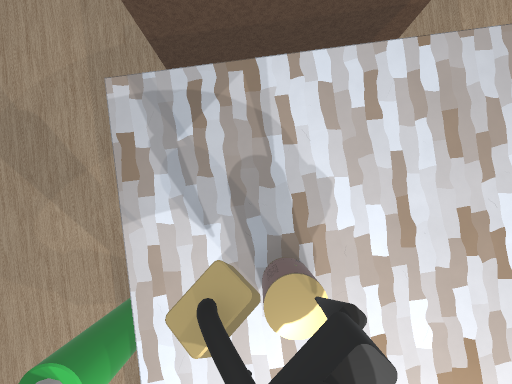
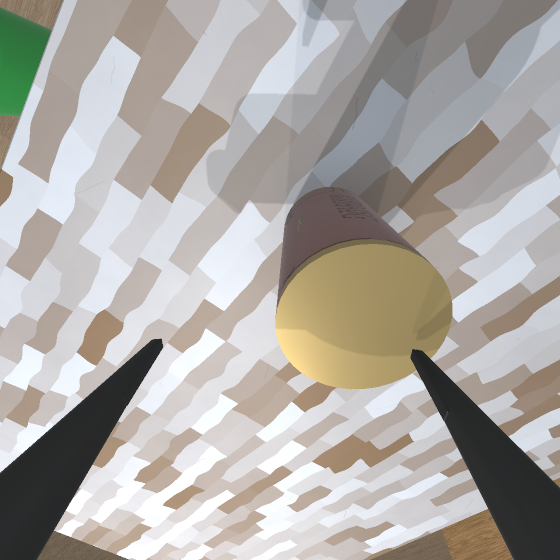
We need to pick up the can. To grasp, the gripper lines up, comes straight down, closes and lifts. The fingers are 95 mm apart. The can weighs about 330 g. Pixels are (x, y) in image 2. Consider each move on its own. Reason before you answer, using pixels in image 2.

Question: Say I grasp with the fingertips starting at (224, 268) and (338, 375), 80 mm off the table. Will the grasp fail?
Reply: Way in: clear.
Between the pads: nothing. They close 7 mm to the side of it.
Answer: Yes.

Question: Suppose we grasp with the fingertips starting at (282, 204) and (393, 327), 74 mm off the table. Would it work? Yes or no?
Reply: Way in: clear.
The fingers overlap it by 48 mm from their tips.
Width at the pads: 65 mm
Once gripped, the pads press on it head-on.
Weight: about 330 g
Center of mass: (338, 263), 1 mm horizontally from the middle of where it's gripped
The pads can hold that.
Answer: Yes

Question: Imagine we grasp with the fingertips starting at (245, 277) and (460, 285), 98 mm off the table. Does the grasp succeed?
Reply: Way in: clear.
The fingers overlap it by 24 mm from their tips.
Width at the pads: 64 mm
Once gripped, the pads press on it about 5° from head-on.
Weight: about 330 g
Center of mass: (338, 263), 7 mm horizontally from the middle of where it's gripped
The pads can hold that.
Answer: Yes.
